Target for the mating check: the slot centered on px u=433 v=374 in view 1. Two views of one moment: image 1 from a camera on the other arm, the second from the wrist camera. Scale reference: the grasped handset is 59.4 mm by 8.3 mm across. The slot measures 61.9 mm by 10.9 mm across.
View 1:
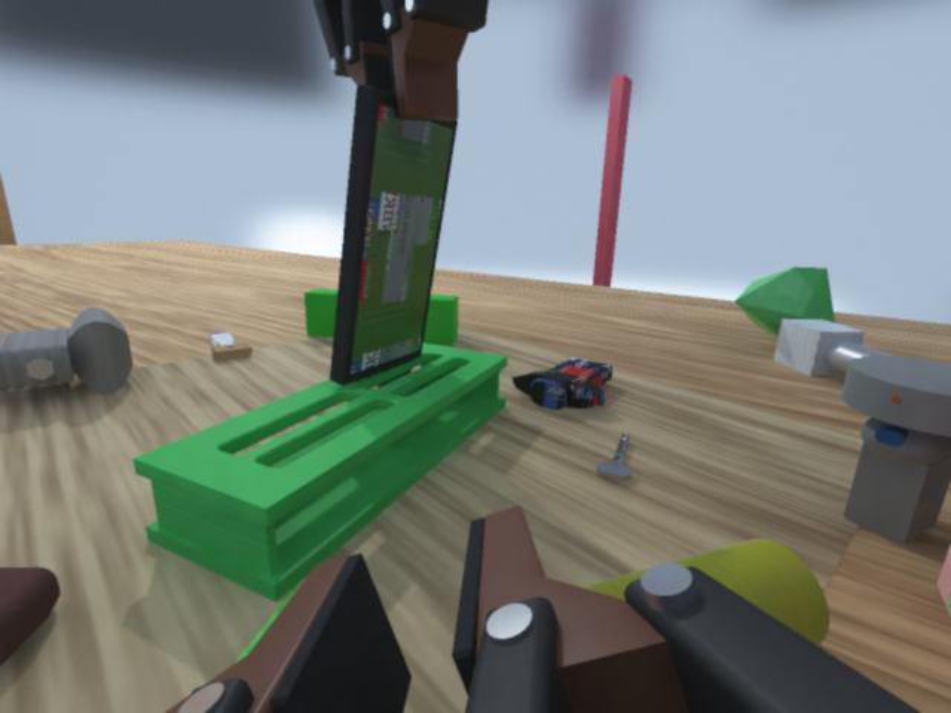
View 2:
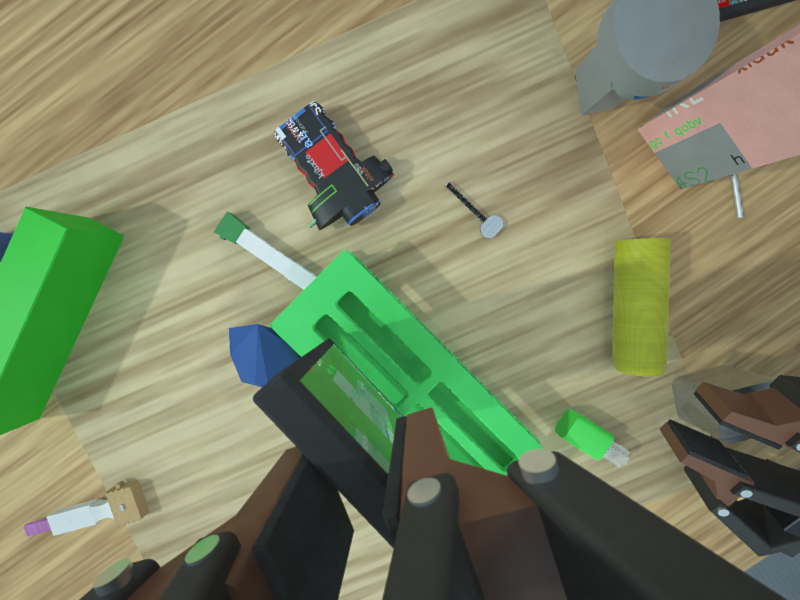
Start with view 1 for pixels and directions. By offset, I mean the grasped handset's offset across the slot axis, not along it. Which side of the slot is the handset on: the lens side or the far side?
the far side
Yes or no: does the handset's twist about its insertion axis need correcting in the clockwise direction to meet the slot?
No
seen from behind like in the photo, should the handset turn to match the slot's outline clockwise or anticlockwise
anticlockwise
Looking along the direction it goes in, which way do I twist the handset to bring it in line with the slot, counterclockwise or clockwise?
Twist it 2° counterclockwise.
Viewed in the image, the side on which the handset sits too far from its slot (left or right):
Left
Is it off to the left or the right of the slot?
left
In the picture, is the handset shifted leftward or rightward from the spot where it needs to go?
It's shifted leftward.
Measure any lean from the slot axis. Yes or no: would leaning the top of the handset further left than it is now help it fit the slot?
yes
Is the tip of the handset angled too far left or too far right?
Too far left
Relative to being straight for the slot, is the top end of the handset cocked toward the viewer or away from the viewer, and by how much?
Toward the viewer, 4°
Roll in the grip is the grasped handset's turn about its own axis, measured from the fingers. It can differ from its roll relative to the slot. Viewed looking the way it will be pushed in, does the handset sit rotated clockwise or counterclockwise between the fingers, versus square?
counterclockwise
